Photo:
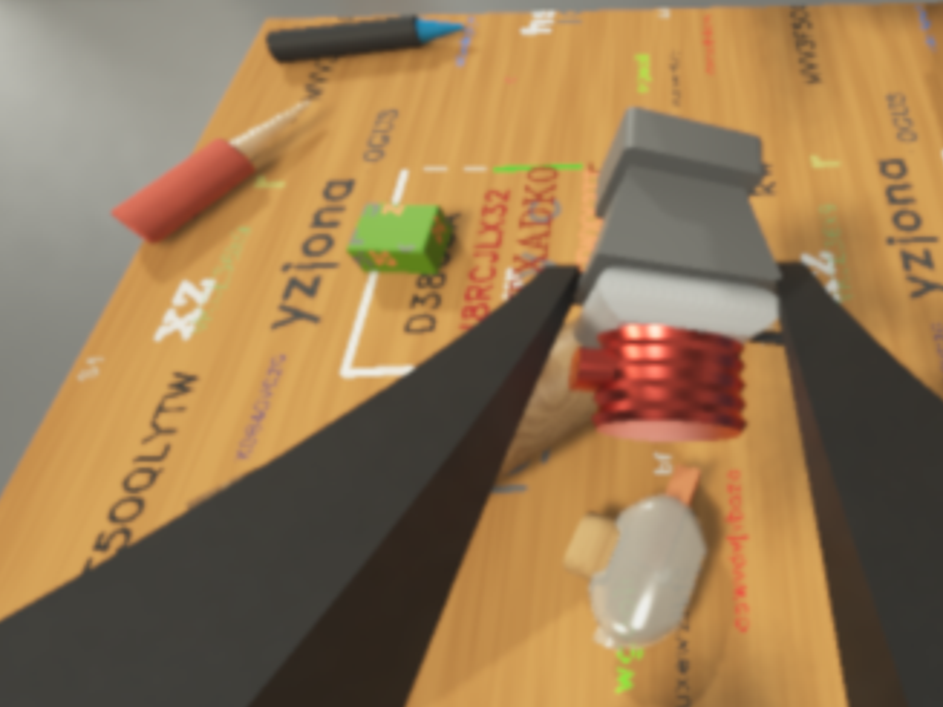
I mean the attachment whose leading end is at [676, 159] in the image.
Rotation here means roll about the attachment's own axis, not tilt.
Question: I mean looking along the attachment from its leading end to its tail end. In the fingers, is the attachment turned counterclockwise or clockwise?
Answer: counterclockwise
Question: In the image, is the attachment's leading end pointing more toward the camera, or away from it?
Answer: away
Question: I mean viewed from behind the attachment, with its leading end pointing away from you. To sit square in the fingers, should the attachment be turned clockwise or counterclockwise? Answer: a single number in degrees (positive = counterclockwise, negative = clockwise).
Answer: 22
